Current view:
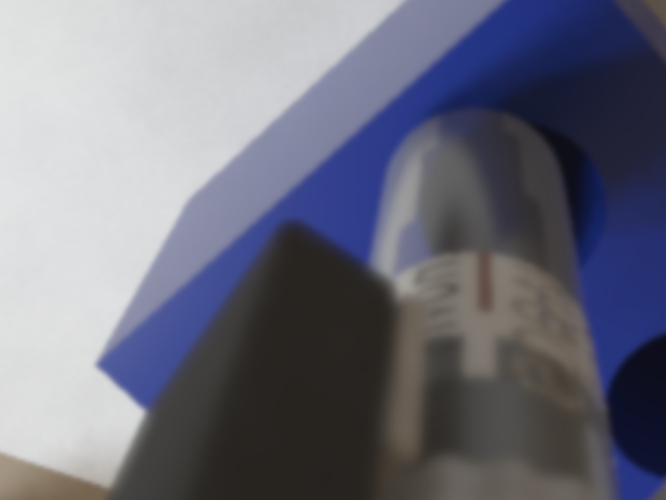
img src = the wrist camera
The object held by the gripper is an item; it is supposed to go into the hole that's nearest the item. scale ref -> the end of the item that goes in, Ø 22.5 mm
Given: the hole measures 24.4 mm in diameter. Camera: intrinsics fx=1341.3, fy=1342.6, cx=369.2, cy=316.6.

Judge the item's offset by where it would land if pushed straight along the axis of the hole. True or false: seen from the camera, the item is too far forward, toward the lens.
True

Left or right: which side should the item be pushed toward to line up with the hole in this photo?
right

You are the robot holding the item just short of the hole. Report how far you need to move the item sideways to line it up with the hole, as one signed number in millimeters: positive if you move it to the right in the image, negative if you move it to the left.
+5 mm

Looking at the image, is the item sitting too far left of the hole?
Yes
